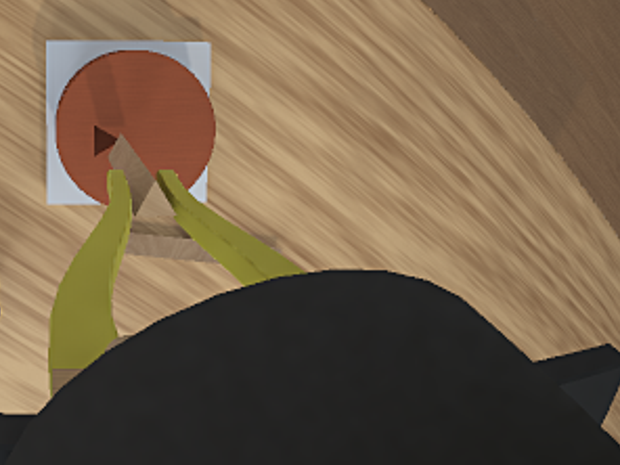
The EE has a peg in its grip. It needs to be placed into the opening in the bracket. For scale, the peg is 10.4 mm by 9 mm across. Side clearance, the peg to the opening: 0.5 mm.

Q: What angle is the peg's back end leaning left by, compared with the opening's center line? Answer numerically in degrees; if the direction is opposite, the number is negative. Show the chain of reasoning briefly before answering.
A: Tip at (121, 148)
50 mm back along its center line: (138, 176)
If it were straight, that would be at (138, 176)
The difference has a component of 0.0 px right
At about 3.35 px/mm, that's 0.0 / 3.35 = 0.0 mm
Its back end leans asin(0.0 / 50) = 0° that way
=> 0
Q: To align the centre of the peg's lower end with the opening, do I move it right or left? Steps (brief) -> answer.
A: Tip at (121, 148), opening at (103, 140)
Gap along the axis ≈ 10.5 mm
Pushed straight in, it lands at (118, 144)
Its miss has a component of 15.1 px right
Scale that way ≈ 2.54 px/mm
Offset = 15.1 / 2.54 = 5.9 mm
=> Left
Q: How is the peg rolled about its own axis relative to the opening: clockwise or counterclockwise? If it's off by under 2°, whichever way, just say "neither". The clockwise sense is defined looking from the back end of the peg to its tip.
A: Clockwise
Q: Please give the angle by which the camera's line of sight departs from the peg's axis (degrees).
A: 11
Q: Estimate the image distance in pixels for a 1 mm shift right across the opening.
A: 2.5
